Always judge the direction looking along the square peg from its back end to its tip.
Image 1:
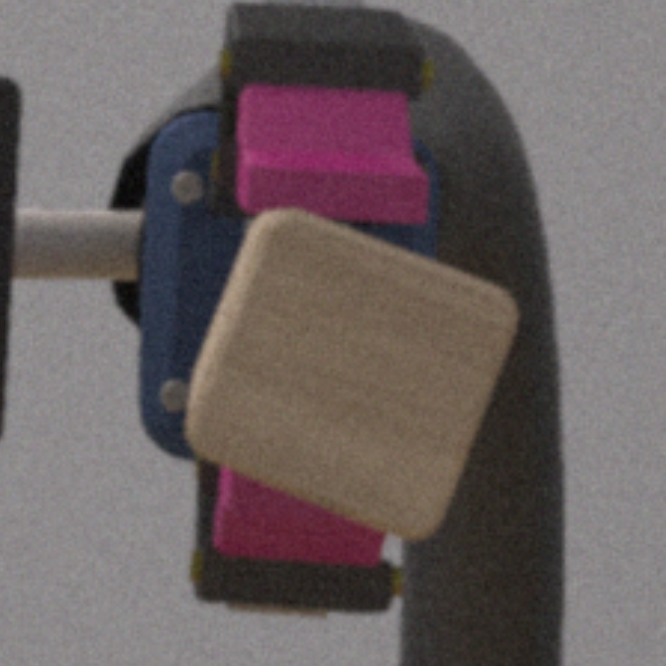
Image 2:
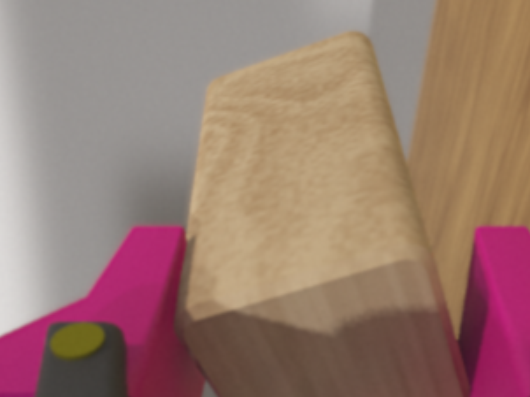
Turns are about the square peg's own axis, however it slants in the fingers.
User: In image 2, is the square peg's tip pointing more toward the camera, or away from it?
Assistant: Away
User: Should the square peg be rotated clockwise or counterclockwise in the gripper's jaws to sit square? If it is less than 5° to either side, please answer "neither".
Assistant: Clockwise
